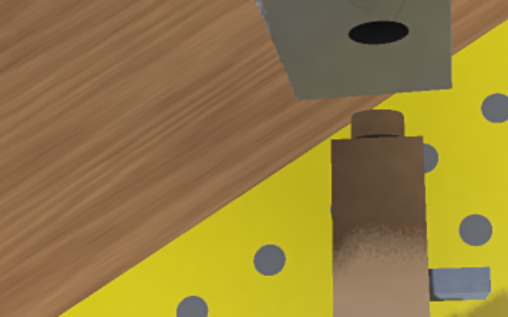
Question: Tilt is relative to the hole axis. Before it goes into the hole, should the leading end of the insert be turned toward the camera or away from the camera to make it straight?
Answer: away
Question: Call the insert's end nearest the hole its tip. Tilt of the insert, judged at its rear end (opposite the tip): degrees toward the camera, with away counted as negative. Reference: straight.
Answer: -6°
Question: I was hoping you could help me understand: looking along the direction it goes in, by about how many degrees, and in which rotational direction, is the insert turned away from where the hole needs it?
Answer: 5° clockwise
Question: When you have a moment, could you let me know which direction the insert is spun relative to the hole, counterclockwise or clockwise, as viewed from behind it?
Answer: Clockwise
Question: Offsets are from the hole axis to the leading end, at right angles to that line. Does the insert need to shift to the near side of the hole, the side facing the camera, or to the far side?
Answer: near
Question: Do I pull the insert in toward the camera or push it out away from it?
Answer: Pull it in toward the camera, 3 mm.
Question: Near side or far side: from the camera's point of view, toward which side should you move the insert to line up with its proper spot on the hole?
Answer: Near side
